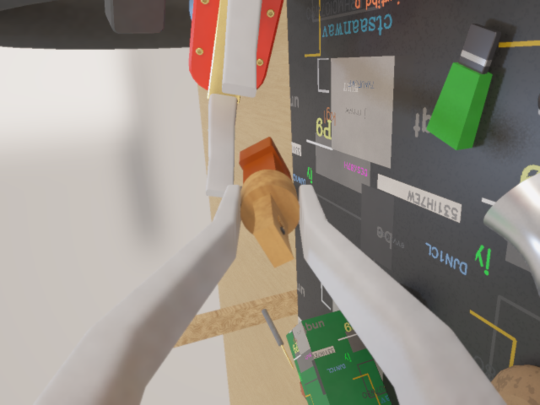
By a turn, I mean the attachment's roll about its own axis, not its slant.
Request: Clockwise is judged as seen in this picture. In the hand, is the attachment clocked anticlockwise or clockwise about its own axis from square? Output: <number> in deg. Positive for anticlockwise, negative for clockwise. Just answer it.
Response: 27
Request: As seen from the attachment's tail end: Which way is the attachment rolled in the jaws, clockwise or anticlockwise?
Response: Anticlockwise
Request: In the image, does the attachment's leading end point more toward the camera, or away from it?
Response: Away
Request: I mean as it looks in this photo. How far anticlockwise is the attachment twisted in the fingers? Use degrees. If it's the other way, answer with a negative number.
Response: 27
